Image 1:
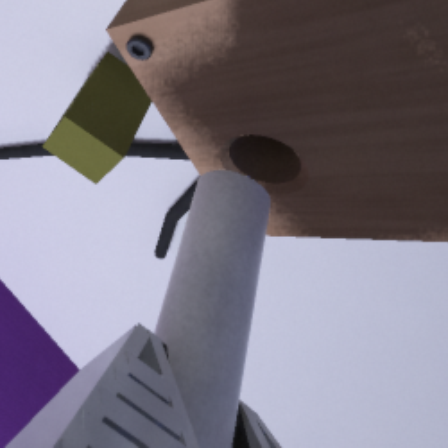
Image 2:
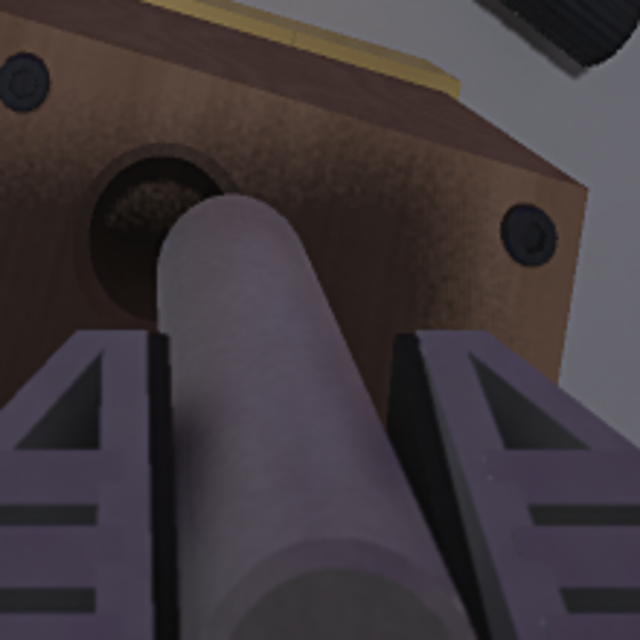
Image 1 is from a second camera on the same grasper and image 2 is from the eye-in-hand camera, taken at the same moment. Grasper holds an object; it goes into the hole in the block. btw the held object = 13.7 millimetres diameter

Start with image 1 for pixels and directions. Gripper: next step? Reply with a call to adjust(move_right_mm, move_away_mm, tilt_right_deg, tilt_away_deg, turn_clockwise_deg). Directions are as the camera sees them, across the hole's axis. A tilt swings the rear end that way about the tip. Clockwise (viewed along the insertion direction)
adjust(4.1, 3.4, -2, -3, 0)
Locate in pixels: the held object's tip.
(233, 190)
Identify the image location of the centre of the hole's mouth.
(262, 165)
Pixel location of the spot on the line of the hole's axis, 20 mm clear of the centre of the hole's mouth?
(242, 253)
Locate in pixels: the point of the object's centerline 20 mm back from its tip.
(210, 295)
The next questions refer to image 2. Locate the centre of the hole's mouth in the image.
(163, 243)
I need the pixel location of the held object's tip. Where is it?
(232, 278)
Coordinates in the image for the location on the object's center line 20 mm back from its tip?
(256, 374)
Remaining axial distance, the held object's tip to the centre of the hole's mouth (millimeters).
10.4 mm
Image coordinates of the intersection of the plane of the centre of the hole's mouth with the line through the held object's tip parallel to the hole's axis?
(217, 239)
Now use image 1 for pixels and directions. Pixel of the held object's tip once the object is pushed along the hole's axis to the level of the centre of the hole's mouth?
(244, 149)
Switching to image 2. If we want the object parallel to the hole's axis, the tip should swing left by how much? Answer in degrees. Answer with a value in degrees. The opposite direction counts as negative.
3
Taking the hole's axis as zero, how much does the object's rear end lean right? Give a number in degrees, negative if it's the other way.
-3
